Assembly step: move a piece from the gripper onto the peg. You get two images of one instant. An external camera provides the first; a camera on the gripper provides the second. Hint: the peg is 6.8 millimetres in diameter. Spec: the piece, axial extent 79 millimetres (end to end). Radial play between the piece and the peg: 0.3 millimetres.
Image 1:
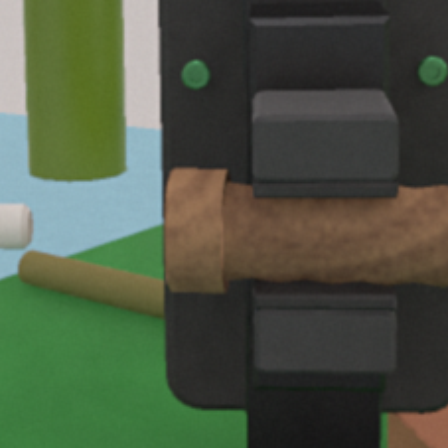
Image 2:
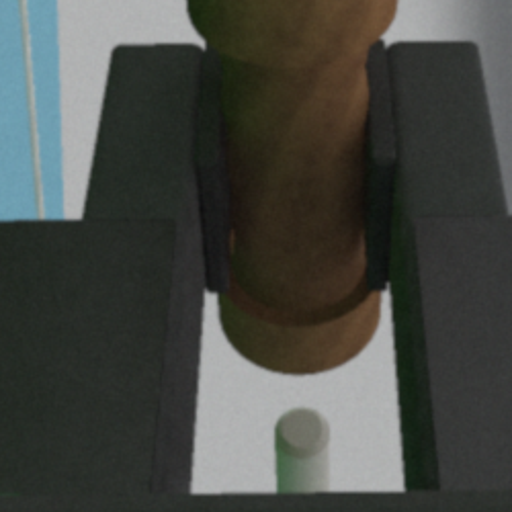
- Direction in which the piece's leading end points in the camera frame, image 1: [-0.98, -0.01, 0.21]
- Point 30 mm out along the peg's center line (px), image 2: (299,270)
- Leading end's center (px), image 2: (299,307)
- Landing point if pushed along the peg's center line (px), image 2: (301,416)
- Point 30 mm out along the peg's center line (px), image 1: (229,227)
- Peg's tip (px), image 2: (302,428)

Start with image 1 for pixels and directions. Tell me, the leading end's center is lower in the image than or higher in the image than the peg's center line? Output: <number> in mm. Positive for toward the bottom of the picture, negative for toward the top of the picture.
0
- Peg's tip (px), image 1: (30,226)
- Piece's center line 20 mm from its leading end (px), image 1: (308,233)

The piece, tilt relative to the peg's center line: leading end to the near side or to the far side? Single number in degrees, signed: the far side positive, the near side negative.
3

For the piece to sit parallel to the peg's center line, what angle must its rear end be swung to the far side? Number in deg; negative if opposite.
3

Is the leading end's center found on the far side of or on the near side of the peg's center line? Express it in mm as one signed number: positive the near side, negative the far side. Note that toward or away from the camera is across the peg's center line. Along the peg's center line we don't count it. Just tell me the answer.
1
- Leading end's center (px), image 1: (171,230)
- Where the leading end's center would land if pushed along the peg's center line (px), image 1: (28,229)
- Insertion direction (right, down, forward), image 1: [-0.99, 0.00, 0.16]
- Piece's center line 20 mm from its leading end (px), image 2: (296,178)
